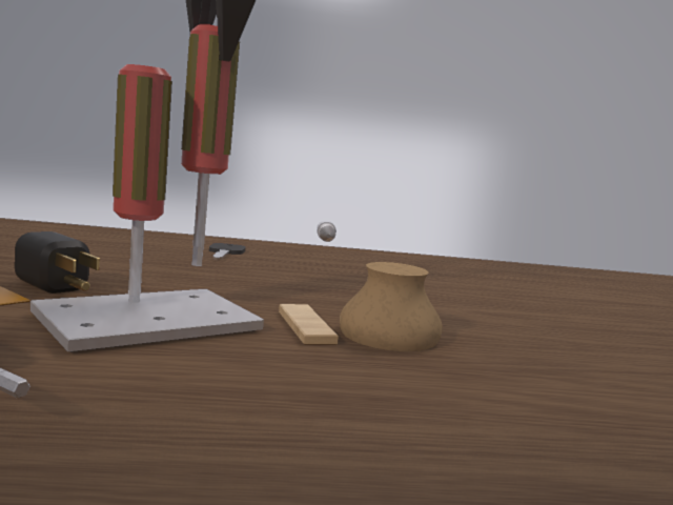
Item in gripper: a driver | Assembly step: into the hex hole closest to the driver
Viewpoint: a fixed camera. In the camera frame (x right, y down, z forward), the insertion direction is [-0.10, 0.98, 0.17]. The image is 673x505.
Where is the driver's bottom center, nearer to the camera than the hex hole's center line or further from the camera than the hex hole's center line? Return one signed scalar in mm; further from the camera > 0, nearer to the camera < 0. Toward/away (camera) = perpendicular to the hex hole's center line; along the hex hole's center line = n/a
0
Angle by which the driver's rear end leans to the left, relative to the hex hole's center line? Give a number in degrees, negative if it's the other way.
-1
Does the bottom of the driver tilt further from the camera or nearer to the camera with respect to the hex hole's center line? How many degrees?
1 deg nearer
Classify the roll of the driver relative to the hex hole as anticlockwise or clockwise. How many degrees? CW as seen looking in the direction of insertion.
Can't tell exactly from this view: probably between 19 deg clockwise and 25 deg anticlockwise. A closer look or another angle would help.
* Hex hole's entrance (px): (194, 296)
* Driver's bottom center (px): (196, 265)
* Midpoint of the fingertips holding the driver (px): (210, 57)
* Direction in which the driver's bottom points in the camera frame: [-0.11, 0.98, 0.15]
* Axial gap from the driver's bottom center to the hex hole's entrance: 17 mm
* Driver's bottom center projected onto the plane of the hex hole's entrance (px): (194, 296)
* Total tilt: 1 deg
